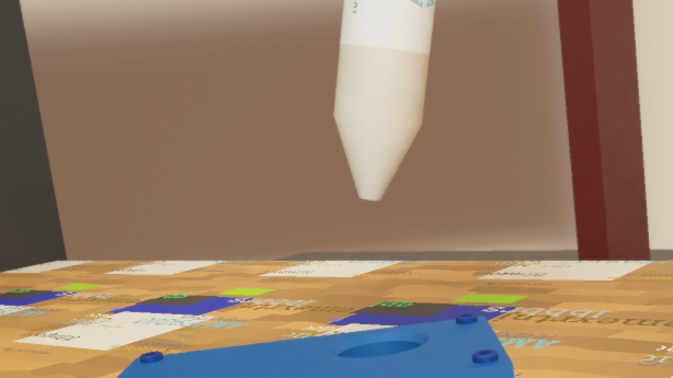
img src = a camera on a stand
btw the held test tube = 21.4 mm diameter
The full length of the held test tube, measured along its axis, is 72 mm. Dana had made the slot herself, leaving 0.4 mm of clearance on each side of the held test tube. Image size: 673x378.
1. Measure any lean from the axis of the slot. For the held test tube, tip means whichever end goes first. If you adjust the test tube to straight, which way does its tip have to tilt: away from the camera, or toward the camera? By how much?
Toward the camera, 3 degrees
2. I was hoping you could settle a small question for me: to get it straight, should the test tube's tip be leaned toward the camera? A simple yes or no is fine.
Yes
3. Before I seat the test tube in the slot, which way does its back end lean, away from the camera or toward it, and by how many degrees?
Toward the camera, by 3 degrees.
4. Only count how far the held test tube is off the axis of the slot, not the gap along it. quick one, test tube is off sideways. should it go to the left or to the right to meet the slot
to the left
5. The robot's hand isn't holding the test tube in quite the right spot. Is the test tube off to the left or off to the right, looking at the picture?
It's off to the right.
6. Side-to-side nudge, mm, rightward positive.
-2.3 mm
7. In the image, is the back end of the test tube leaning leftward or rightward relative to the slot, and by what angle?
Rightward, 13°
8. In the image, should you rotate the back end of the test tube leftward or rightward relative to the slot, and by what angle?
Leftward, 13°
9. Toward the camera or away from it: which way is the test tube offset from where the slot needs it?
Toward
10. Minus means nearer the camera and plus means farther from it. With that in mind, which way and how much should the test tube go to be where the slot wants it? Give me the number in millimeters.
+4.4 mm
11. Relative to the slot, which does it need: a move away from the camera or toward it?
away
